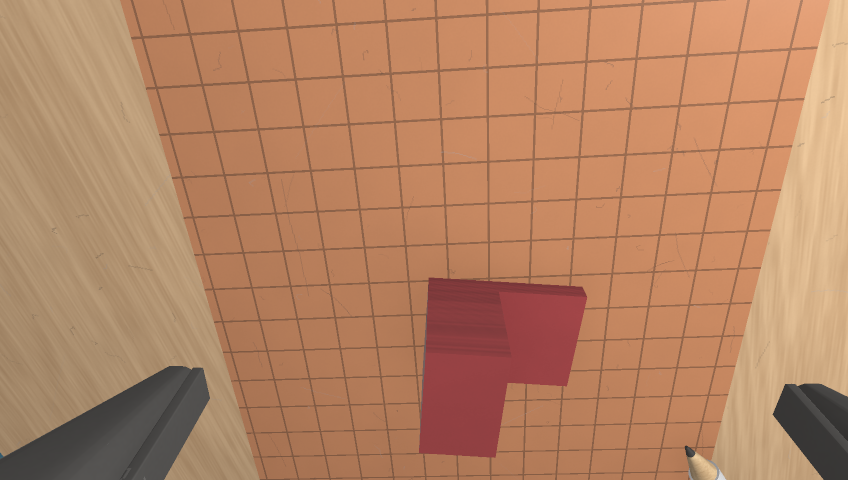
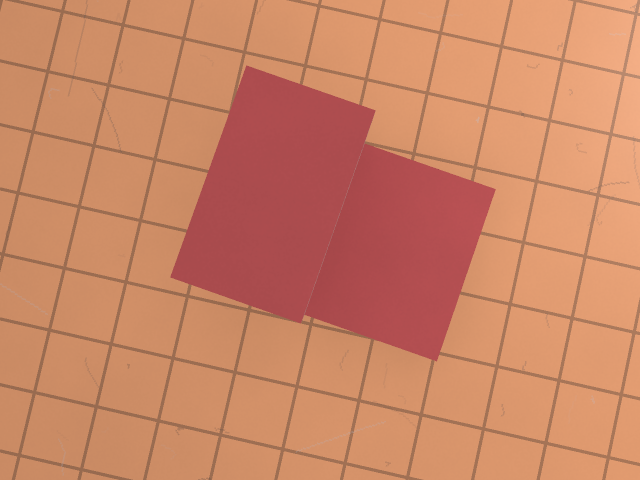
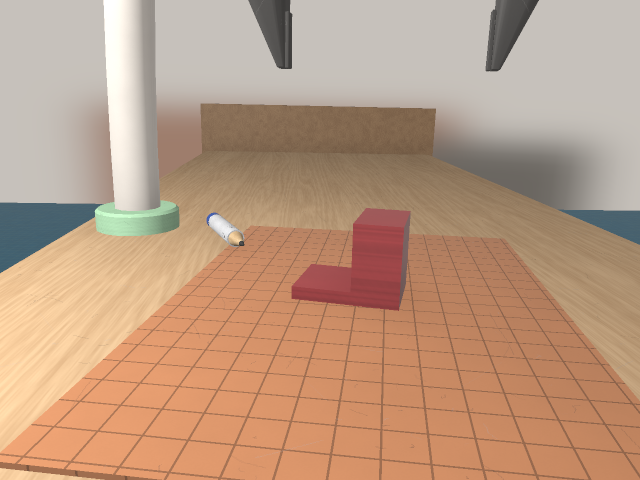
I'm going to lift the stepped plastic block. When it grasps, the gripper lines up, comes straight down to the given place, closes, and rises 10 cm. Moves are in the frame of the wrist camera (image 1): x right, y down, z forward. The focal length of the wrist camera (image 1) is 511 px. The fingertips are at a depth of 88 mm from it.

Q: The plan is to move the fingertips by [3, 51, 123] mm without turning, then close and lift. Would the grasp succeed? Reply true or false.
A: false

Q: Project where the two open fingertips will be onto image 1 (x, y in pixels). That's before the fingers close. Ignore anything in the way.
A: [341, 422] and [578, 429]

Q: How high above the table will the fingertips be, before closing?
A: 68 mm
